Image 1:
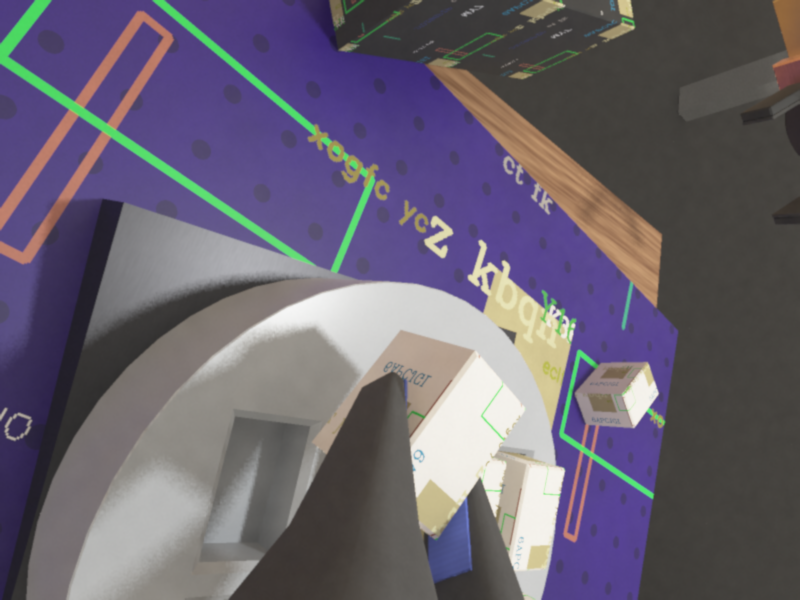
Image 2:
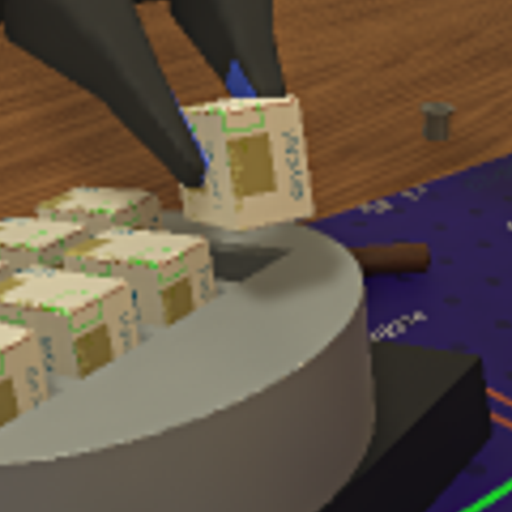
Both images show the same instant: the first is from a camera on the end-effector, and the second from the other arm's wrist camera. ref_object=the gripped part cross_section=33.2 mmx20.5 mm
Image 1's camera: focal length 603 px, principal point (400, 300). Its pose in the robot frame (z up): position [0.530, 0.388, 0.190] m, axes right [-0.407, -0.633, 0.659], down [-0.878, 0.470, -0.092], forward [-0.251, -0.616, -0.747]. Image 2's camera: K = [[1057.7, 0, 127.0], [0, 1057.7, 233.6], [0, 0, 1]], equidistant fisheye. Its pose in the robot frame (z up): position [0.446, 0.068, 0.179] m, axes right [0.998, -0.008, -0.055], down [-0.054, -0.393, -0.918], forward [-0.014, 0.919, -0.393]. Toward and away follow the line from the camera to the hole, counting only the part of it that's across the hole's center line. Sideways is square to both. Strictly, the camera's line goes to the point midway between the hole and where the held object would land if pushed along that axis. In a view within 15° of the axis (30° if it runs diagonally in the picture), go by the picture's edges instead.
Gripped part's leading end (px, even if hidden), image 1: (382, 408)
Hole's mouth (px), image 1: (261, 492)
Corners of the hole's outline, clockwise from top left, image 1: (238, 418), (314, 427), (282, 562), (201, 565)
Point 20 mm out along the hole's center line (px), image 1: (302, 520)
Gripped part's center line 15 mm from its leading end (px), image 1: (417, 426)
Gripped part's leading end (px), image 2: (247, 219)
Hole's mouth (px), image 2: (213, 259)
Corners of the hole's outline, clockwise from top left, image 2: (144, 266), (190, 241), (283, 251), (238, 279)
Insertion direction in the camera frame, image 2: [0.17, 0.94, 0.29]
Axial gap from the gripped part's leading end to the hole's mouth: 19.4 mm
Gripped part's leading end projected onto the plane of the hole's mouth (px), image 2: (257, 289)
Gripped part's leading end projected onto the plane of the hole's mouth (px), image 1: (338, 394)
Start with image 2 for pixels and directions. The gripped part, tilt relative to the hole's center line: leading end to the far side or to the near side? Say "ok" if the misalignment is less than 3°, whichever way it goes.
Near side
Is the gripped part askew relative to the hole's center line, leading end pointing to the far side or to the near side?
Near side
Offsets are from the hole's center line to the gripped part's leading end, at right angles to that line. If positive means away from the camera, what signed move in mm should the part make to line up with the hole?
+29.0 mm
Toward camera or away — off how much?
29.0 mm toward the camera.
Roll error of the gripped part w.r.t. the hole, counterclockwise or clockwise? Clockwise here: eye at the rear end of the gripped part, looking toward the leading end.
Clockwise
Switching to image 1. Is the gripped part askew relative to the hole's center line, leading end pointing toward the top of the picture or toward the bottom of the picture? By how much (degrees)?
6° up
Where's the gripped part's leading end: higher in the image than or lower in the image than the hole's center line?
Higher
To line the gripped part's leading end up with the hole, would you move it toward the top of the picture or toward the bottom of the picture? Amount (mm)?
29.8 mm down
